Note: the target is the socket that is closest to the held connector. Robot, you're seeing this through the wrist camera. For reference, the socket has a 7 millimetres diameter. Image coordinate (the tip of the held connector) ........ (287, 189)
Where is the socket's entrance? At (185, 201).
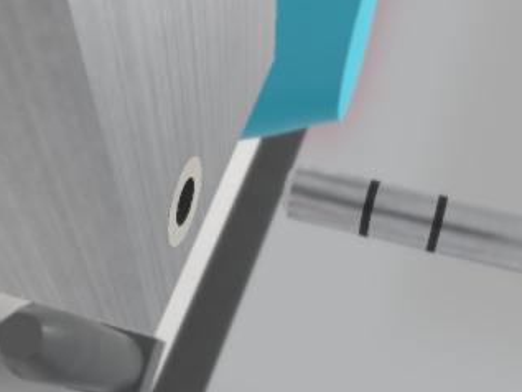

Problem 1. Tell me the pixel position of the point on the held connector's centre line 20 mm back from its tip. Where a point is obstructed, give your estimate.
(463, 230)

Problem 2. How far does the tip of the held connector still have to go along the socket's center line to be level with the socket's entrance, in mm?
16.0 mm

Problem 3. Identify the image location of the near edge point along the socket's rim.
(178, 200)

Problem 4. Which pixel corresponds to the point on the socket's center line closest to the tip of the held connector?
(296, 232)

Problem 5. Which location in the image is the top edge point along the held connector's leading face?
(292, 169)

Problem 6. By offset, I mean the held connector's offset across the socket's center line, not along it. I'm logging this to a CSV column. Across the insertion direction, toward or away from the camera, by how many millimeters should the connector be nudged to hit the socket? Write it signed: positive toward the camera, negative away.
-19.0

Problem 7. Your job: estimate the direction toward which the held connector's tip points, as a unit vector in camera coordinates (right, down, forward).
[-0.97, -0.24, 0.09]

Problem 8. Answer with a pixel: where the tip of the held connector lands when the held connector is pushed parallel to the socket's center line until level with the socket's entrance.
(151, 152)
